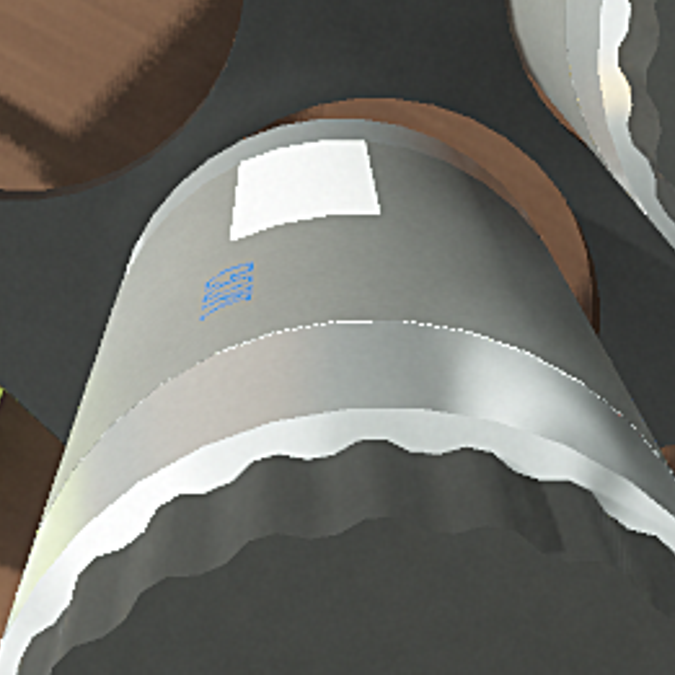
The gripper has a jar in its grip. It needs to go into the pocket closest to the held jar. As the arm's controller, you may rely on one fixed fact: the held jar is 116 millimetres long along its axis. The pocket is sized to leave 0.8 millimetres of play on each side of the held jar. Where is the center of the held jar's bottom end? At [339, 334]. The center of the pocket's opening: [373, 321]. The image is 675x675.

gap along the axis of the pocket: 4.0 mm
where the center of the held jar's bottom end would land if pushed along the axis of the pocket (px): [339, 325]
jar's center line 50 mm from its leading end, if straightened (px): [354, 496]
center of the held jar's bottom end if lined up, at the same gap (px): [375, 331]
